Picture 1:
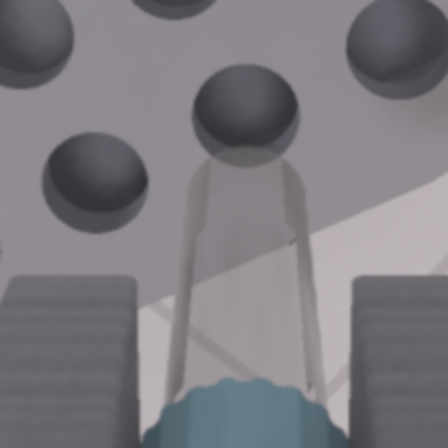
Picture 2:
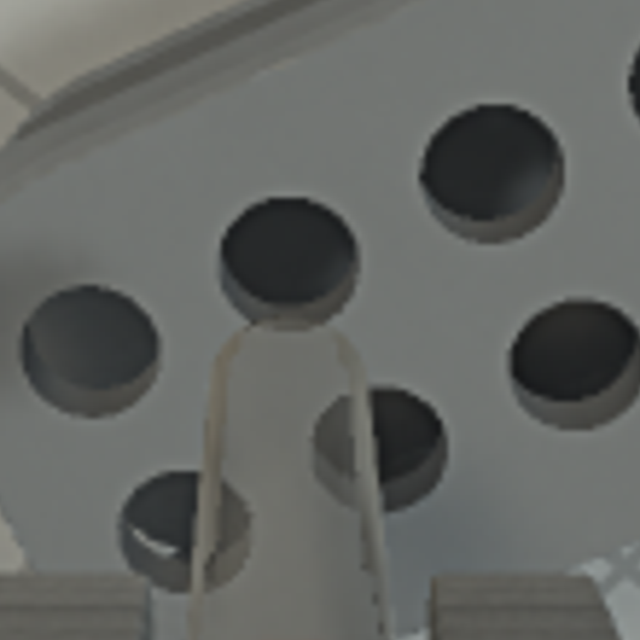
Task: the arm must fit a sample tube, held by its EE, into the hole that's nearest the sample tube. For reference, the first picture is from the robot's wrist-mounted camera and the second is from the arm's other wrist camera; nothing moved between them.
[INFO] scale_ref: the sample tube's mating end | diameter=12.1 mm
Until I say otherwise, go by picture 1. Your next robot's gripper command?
It's lined up and straight, so guide it straight in.
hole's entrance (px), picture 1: (245, 116)
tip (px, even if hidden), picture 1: (246, 200)
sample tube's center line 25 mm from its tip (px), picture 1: (245, 298)
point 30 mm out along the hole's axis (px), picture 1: (246, 201)
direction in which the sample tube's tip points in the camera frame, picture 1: [0.00, -0.28, 0.96]
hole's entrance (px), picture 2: (288, 265)
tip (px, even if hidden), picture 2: (288, 385)
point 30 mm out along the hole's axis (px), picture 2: (288, 386)
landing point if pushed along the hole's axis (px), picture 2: (288, 265)
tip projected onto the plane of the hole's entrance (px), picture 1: (245, 116)
